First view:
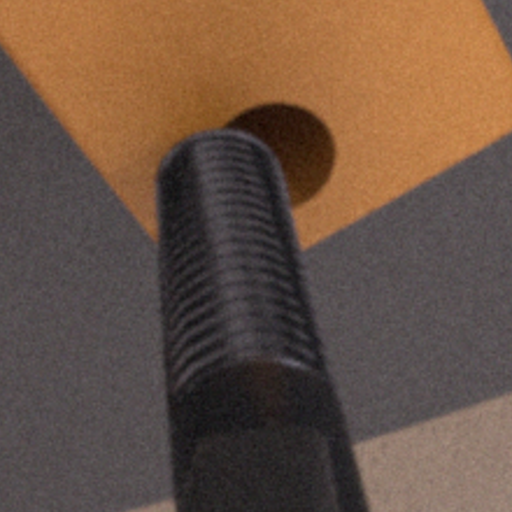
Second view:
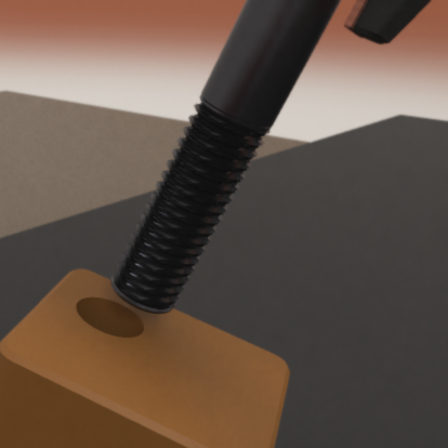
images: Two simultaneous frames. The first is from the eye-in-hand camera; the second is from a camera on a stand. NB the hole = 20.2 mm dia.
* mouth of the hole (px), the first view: [272, 159]
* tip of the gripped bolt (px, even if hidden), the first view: [219, 183]
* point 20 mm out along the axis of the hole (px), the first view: [293, 230]
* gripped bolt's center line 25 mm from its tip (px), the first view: [232, 273]
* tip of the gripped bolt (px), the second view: [140, 294]
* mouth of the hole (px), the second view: [110, 316]
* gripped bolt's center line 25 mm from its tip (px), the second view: [179, 219]
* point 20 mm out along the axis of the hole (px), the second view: [135, 255]
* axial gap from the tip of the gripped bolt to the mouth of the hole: 6.4 mm
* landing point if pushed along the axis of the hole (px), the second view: [133, 313]
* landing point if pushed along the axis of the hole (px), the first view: [214, 162]

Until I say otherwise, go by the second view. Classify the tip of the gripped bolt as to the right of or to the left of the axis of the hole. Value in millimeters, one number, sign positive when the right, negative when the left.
5.7

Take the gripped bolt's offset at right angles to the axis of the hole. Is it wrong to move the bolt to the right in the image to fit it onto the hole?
Yes

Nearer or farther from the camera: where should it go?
nearer

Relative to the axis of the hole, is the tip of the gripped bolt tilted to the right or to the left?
left

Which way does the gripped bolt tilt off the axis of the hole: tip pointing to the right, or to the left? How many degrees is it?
4 degrees left

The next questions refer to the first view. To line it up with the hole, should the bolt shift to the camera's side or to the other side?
the other side

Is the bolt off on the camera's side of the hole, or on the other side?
the camera's side
